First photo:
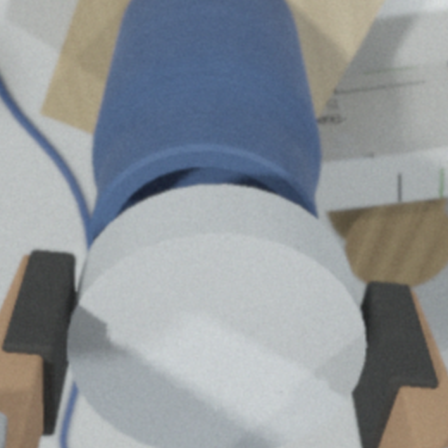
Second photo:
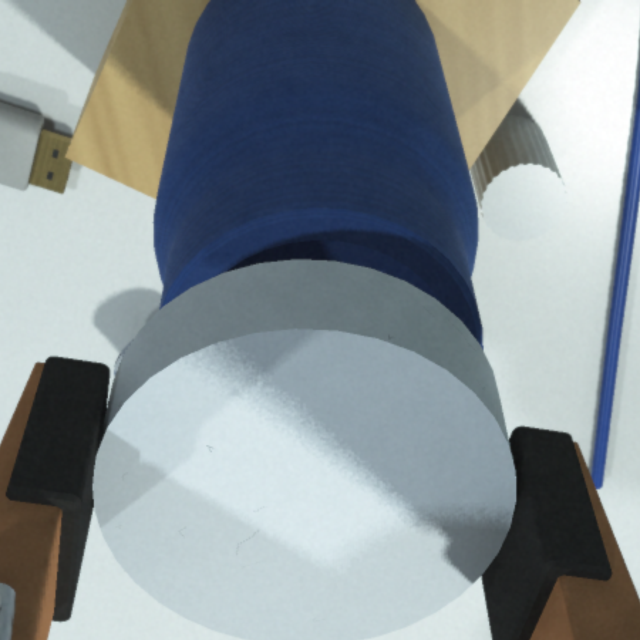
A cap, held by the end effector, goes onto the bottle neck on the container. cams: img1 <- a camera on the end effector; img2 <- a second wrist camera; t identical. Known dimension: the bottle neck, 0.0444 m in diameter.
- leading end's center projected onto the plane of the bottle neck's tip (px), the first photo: (215, 252)
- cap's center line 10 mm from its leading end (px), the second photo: (304, 481)
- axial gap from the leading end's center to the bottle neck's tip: 15.5 mm
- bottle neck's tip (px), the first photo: (205, 250)
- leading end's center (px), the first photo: (215, 303)
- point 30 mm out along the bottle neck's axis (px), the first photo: (203, 357)
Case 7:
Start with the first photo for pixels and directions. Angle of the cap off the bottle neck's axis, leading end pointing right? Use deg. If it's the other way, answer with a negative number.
0
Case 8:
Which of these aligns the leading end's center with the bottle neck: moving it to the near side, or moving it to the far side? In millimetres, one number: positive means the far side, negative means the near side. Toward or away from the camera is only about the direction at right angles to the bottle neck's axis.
-0.3
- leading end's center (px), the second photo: (304, 428)
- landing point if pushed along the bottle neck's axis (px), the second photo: (304, 357)
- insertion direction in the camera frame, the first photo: [0.00, -0.62, 0.79]
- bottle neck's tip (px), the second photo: (318, 360)
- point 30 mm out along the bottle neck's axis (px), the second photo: (322, 509)
